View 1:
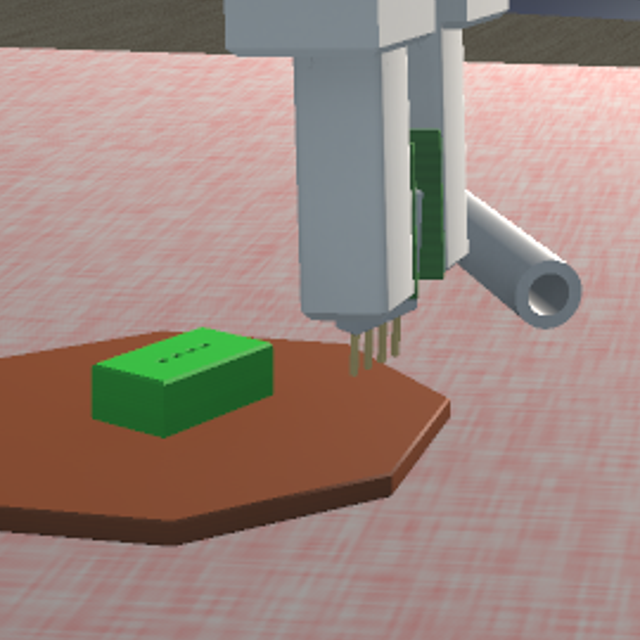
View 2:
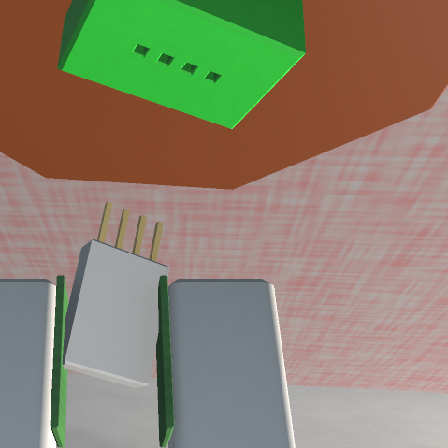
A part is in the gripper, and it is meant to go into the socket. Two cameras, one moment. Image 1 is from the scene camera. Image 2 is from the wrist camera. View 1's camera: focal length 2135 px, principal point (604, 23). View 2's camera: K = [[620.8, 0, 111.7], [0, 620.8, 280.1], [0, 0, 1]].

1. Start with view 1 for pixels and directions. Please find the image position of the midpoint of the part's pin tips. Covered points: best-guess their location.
(374, 365)
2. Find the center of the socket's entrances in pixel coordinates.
(183, 352)
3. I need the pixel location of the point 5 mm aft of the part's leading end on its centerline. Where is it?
(376, 328)
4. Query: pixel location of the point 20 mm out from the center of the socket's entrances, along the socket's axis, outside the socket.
(181, 199)
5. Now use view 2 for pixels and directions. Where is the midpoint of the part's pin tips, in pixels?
(134, 213)
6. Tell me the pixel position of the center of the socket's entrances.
(176, 64)
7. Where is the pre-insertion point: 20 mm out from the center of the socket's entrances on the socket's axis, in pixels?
(168, 252)
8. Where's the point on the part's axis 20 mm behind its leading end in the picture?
(105, 359)
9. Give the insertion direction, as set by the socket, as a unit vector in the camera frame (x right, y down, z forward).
[0.08, -0.91, 0.41]
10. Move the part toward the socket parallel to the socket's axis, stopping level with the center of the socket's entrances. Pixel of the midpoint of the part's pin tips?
(135, 205)
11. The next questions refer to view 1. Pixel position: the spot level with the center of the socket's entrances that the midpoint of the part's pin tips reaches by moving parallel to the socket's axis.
(374, 374)
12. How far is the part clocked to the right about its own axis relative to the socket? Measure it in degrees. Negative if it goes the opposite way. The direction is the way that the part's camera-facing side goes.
-3
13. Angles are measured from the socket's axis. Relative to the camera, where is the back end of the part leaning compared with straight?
Toward the camera
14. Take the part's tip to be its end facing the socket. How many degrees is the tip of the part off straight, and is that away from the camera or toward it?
8°, away from the camera
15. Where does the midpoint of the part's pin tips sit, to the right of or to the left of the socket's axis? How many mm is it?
Right, 23.7 mm
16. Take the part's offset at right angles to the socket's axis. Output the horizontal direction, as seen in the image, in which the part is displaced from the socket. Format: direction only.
right
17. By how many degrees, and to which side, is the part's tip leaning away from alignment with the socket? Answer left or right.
2 degrees, left
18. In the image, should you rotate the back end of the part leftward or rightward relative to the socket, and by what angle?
Leftward, 2°
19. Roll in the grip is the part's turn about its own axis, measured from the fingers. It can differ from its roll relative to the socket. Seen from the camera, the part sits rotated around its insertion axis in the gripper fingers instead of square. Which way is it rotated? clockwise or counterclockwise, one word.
clockwise
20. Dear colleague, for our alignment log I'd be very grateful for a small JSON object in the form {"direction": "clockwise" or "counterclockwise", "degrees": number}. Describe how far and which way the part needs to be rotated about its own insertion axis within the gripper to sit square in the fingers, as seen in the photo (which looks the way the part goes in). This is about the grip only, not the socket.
{"direction": "counterclockwise", "degrees": 25}
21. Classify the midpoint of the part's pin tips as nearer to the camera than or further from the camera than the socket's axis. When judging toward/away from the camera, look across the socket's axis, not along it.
Nearer
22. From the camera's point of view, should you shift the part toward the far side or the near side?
The far side
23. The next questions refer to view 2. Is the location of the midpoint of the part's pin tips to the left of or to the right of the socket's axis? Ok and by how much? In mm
Left, 3.6 mm
